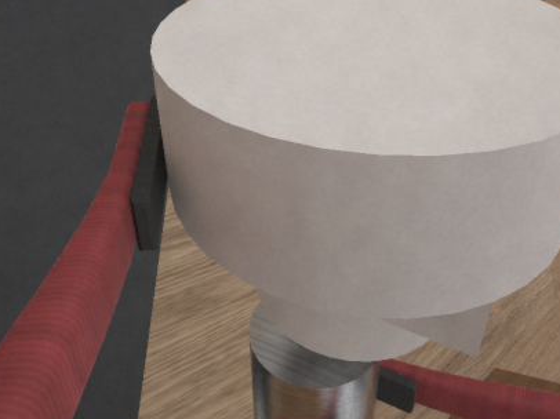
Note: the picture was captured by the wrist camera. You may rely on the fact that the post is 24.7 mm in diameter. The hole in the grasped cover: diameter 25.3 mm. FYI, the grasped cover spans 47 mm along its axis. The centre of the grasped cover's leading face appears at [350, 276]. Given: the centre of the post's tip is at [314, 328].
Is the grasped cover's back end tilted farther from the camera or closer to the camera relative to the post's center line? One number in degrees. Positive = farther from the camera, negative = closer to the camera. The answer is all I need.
-3
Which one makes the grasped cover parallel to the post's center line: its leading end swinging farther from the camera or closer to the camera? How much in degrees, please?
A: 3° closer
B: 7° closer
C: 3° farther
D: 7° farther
A
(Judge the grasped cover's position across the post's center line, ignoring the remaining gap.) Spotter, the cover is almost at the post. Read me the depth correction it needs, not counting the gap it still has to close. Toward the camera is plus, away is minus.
+1 mm
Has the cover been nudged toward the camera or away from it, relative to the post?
Away from it
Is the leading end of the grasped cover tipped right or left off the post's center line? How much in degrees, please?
1° left
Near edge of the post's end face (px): [310, 388]
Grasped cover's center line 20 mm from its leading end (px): [358, 187]
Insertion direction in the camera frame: [0.02, 0.89, 0.46]
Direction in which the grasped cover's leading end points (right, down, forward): [0.01, 0.86, 0.51]
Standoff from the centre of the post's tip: 12 mm
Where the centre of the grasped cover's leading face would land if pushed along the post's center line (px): [347, 326]
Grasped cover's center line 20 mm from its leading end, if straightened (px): [356, 183]
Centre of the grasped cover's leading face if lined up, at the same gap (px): [315, 279]
